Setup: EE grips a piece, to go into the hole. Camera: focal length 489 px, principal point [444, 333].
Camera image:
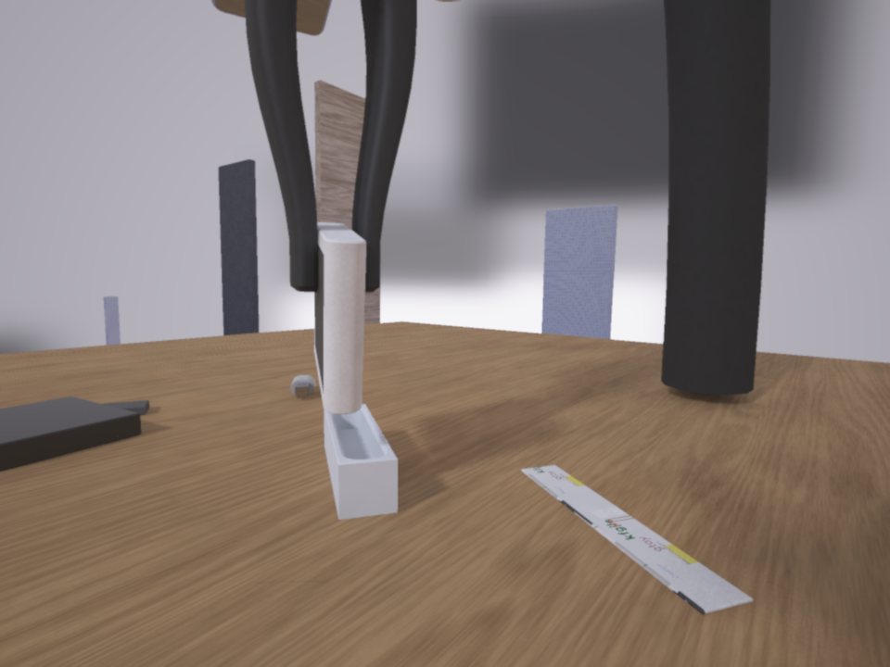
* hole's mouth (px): [354, 427]
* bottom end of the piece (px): [335, 376]
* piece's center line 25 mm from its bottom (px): [335, 312]
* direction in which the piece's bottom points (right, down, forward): [-0.07, 0.96, 0.28]

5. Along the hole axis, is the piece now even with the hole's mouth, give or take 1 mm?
no
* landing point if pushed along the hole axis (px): [335, 430]

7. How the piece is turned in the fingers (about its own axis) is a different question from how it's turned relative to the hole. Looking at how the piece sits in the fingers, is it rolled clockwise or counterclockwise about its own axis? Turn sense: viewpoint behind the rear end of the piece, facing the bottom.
clockwise

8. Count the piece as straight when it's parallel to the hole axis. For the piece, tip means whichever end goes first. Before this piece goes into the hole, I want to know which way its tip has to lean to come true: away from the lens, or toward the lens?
Toward the lens

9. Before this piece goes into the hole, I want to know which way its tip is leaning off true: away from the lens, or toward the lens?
Away from the lens

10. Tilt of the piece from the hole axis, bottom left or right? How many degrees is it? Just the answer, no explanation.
1° left

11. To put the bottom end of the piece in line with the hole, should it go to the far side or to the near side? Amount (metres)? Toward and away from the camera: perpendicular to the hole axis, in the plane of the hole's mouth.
0.0019 m to the far side
